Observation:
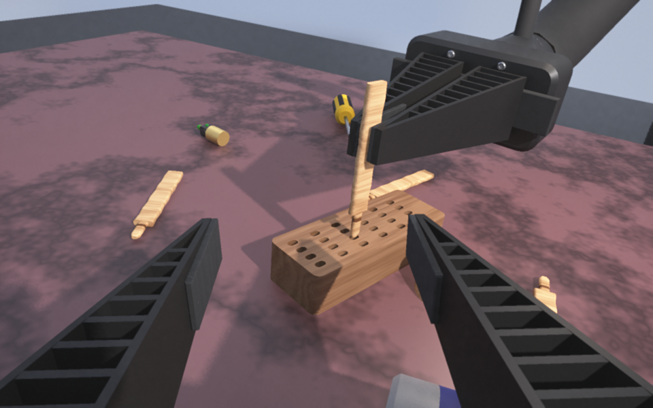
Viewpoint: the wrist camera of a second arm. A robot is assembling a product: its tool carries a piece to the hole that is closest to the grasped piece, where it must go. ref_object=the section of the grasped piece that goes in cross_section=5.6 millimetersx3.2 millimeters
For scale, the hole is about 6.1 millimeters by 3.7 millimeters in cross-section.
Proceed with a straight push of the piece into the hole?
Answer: Yes. It's lined up and straight, so push it straight in.

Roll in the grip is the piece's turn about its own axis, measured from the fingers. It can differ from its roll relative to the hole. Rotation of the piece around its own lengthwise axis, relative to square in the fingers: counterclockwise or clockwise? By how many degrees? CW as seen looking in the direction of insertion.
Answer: Can't tell exactly from this view: probably between 46 degrees clockwise and 6 degrees clockwise. I'd look again from closer, or from another side.
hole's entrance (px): (354,237)
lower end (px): (354,235)
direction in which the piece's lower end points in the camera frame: [-0.10, 0.86, 0.50]
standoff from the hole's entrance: 0.8 mm
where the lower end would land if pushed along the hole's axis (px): (353,237)
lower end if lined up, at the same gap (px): (354,235)
